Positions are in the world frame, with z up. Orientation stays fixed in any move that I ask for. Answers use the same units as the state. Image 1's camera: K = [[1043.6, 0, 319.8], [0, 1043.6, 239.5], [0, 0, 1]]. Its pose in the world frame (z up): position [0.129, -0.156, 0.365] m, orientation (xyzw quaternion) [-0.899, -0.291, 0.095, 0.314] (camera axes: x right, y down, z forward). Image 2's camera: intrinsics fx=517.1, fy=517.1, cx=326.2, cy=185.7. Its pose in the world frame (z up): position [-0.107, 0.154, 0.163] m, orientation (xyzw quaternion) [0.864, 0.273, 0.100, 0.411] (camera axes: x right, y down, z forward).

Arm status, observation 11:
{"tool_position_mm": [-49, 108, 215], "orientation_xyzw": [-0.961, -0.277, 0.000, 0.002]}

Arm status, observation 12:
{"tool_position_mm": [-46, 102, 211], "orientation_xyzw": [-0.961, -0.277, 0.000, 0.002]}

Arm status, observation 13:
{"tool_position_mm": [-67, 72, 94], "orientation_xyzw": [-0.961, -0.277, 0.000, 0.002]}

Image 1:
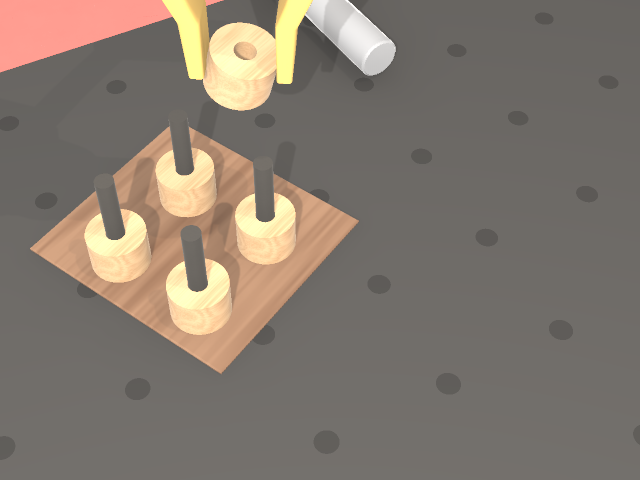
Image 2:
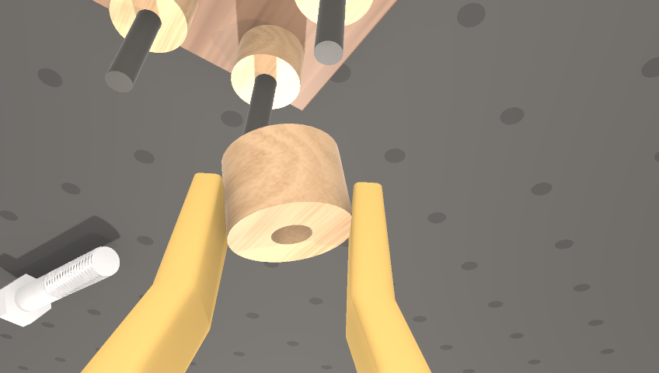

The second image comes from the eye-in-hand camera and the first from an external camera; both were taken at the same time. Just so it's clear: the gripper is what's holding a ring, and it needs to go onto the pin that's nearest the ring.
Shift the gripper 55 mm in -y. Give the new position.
[-67, 17, 94]

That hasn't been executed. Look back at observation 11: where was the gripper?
[-49, 108, 215]
